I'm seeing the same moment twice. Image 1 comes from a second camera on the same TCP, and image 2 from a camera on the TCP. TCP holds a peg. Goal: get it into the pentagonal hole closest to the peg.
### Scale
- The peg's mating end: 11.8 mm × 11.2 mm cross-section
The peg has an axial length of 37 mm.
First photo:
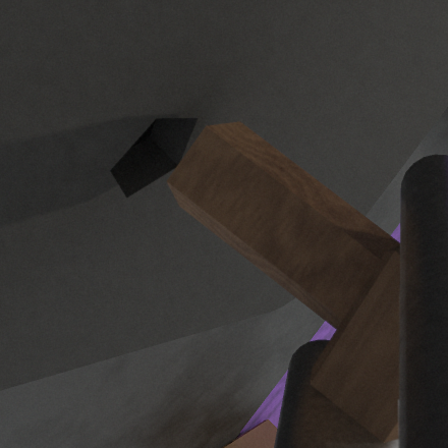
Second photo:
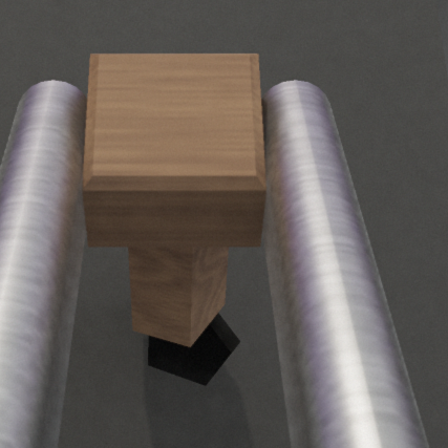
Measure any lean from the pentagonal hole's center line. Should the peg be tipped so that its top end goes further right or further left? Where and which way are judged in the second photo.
right
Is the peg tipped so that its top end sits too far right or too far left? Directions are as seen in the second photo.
left
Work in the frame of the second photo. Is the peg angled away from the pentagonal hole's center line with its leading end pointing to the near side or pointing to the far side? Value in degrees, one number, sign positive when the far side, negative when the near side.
-3.7
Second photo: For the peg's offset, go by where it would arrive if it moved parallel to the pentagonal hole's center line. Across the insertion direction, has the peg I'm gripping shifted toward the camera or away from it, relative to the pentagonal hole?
It has shifted away from the camera.
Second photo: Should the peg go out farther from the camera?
No
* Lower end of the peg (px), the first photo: (203, 161)
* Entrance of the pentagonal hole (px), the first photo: (154, 154)
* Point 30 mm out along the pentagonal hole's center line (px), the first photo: (340, 341)
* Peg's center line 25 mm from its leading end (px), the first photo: (378, 296)
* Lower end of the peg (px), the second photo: (174, 304)
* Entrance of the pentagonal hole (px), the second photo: (189, 339)
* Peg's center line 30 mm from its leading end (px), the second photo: (174, 154)
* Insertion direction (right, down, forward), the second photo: [-0.09, 0.55, 0.83]
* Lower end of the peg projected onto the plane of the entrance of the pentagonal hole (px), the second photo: (171, 318)
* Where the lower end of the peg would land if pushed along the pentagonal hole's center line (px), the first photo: (179, 137)
